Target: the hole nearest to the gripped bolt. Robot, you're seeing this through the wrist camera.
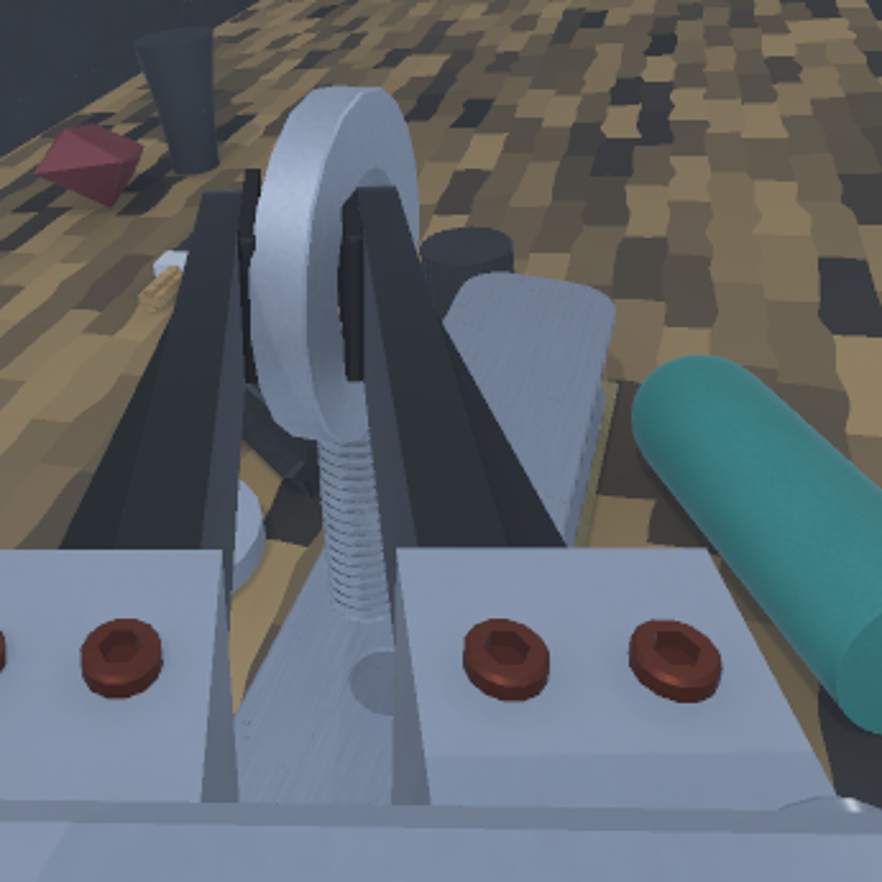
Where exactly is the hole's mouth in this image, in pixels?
(389, 680)
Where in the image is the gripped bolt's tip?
(365, 597)
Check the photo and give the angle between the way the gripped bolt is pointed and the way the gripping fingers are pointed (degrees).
95
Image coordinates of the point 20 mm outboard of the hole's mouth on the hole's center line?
(391, 571)
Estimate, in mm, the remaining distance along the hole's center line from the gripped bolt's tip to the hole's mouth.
17.1 mm
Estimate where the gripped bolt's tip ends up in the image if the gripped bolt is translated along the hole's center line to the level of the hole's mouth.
(364, 690)
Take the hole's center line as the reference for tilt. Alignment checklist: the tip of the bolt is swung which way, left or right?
right
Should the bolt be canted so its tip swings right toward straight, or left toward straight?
Left
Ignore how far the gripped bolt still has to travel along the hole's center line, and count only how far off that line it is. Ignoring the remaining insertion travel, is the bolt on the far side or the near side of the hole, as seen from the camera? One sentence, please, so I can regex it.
It is on the near side.
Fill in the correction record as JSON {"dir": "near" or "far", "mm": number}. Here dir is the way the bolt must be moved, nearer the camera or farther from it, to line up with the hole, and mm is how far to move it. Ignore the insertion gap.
{"dir": "far", "mm": 2.0}
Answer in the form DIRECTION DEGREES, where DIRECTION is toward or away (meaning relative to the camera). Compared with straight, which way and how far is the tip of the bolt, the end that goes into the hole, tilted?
toward 5
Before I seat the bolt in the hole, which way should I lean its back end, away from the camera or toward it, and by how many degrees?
Toward the camera, by 5 degrees.
